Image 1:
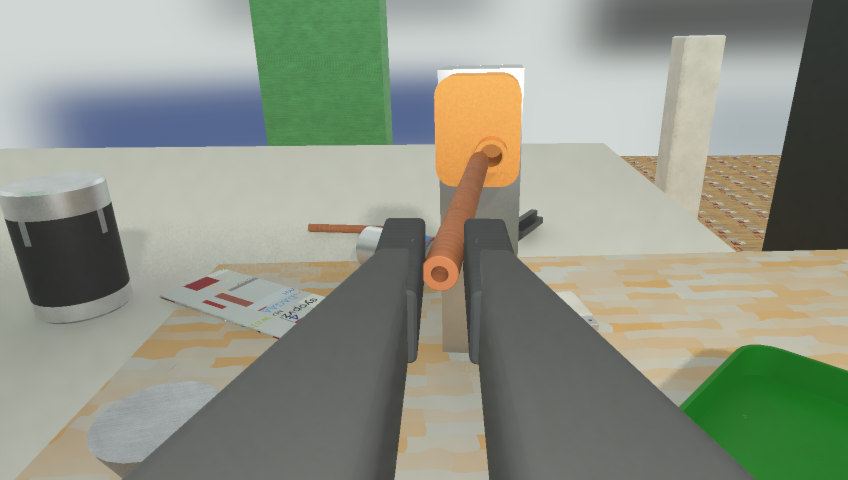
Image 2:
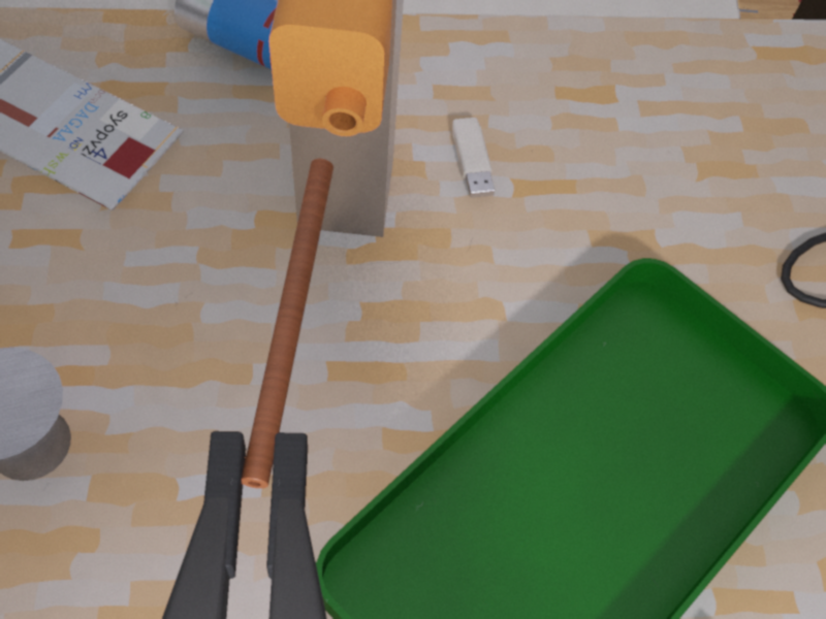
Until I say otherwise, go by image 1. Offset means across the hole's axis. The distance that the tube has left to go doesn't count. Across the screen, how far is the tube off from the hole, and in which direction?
4.1 mm to the left
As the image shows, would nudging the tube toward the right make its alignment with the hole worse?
No
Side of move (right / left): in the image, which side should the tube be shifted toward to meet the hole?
Right
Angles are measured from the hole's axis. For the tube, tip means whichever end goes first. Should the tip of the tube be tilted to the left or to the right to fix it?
The tip should be tilted to the left.
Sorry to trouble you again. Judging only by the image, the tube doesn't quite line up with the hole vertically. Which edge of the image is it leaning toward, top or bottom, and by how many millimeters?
Top, 2.3 mm
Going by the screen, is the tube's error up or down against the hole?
The error is up on the screen.
